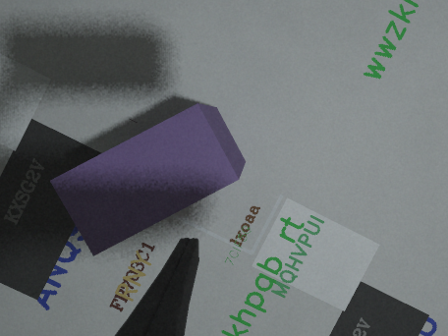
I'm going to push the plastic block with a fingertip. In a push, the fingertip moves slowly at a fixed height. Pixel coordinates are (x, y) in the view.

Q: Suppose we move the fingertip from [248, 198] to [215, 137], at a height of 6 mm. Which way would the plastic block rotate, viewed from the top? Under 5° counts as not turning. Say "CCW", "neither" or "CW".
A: CCW
